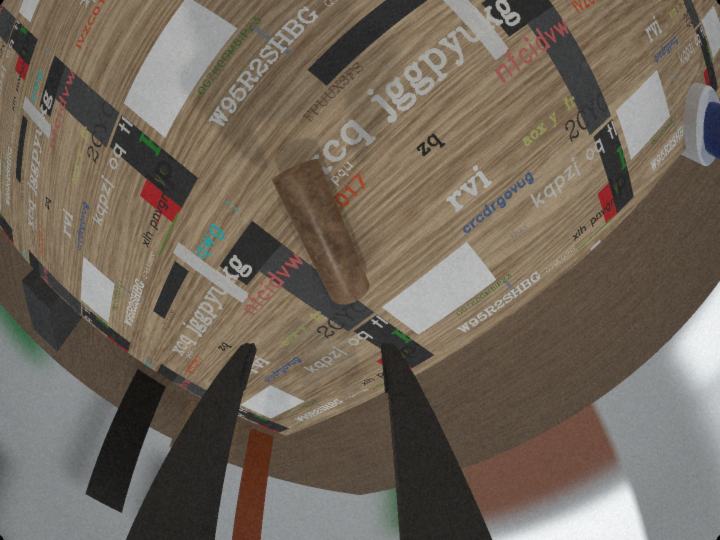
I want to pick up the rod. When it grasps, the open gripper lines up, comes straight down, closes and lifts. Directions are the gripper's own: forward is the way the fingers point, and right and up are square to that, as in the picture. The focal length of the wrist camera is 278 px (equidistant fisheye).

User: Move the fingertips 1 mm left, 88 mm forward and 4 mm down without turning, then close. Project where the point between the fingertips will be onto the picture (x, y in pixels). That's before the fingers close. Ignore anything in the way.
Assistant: [330, 242]

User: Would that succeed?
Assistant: Yes.
